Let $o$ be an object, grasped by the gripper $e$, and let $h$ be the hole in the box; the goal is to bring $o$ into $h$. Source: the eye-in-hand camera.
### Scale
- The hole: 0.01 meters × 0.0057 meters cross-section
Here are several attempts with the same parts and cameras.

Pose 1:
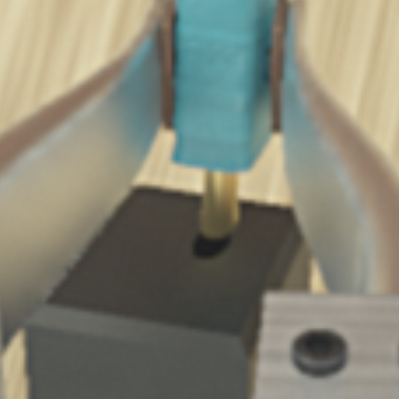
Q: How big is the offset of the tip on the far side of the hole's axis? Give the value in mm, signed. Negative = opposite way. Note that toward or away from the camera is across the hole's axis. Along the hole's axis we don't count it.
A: 5

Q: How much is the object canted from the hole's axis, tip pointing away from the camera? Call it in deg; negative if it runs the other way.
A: -2

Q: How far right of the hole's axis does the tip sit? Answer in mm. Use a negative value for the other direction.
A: 1

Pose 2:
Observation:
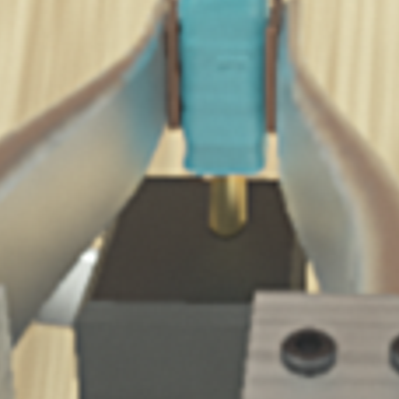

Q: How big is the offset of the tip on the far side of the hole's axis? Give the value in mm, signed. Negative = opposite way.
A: 0

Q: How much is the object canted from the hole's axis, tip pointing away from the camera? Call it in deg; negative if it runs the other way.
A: 0

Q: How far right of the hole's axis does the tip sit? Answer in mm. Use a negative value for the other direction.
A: 0

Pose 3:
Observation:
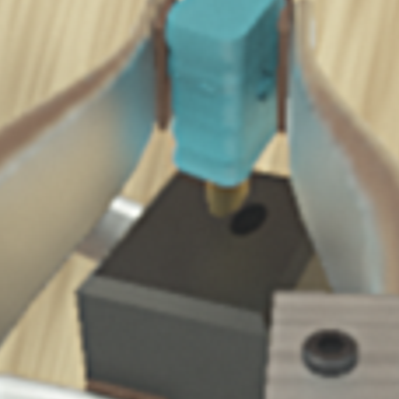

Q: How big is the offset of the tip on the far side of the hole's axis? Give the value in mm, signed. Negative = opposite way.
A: 1

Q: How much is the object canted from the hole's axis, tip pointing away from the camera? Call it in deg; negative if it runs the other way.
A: 13

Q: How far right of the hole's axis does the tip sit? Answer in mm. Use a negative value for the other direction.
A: -3
